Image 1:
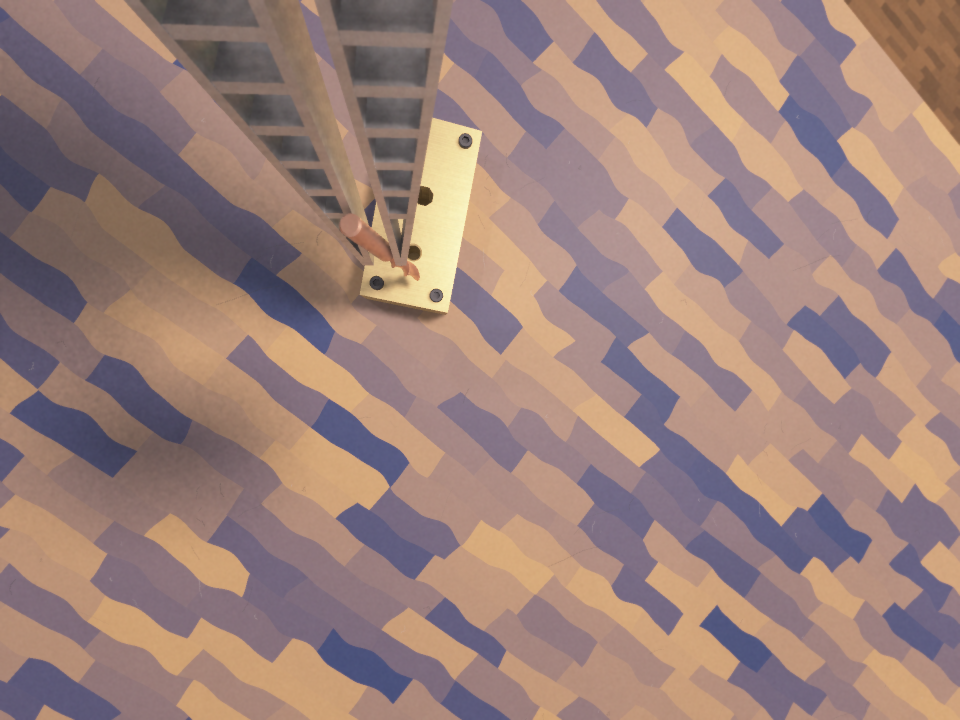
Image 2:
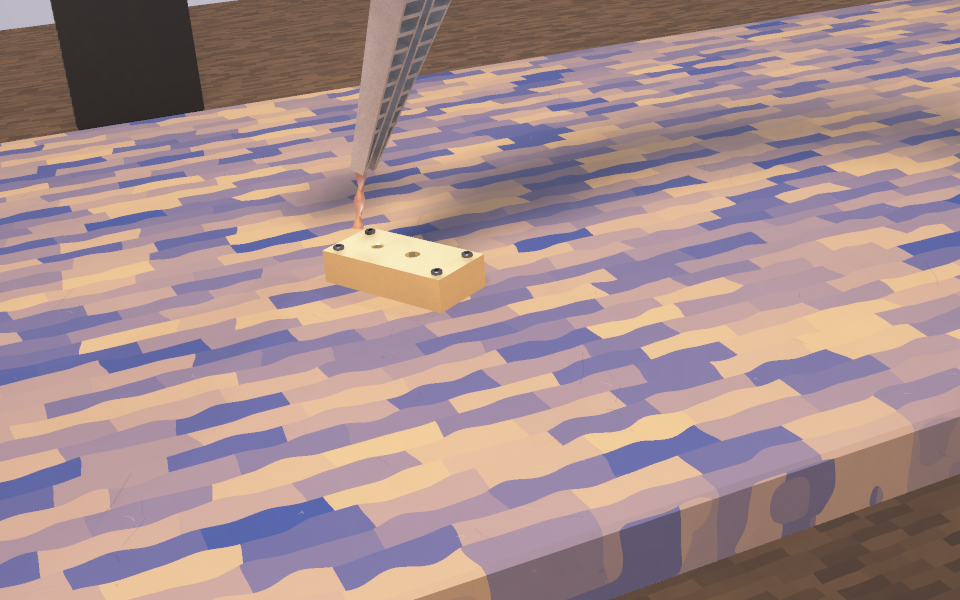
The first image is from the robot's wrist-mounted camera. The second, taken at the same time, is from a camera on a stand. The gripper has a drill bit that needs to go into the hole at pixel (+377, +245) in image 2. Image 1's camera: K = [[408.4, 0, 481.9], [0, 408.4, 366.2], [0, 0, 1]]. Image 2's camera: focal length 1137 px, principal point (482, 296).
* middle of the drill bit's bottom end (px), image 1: (414, 274)
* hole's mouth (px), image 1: (413, 252)
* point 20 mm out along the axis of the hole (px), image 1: (411, 239)
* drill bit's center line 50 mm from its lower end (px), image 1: (360, 232)
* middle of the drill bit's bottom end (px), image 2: (357, 228)
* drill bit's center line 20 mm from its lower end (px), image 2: (360, 187)
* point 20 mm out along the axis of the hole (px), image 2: (373, 206)
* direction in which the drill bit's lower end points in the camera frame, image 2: [-0.09, 0.97, 0.24]
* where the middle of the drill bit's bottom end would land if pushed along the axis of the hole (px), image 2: (359, 244)
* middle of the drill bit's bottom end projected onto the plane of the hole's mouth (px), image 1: (415, 277)

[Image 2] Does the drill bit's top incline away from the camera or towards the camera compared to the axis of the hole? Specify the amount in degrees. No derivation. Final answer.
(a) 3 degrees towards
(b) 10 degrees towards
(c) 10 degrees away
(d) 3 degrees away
c

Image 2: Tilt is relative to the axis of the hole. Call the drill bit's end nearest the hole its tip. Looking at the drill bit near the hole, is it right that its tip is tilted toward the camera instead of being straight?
Yes

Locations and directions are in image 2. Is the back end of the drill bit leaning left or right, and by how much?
Right, 9°

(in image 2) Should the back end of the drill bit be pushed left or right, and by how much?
Left, 9°

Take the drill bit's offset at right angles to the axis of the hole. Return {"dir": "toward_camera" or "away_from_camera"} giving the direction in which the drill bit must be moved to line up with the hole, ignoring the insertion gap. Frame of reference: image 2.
{"dir": "toward_camera"}

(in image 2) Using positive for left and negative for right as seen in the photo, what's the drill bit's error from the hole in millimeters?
+8.4 mm

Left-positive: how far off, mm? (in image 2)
8.4 mm

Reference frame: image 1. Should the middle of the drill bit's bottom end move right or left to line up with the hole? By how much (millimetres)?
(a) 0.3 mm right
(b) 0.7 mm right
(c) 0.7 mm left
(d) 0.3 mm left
c

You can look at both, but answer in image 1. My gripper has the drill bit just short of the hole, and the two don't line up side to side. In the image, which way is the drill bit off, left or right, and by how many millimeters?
Right, 0.7 mm

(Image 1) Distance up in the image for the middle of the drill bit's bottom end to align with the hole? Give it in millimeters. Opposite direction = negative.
9.5

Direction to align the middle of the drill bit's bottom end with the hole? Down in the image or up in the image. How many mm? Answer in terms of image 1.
up, 9.5 mm
